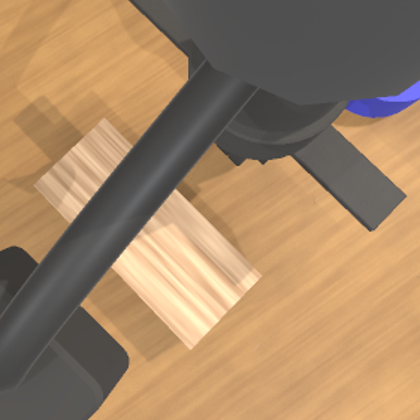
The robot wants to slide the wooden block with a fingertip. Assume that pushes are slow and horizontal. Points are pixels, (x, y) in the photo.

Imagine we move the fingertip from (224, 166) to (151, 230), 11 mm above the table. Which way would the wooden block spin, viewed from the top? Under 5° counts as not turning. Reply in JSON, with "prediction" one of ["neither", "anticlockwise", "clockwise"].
{"prediction": "neither"}
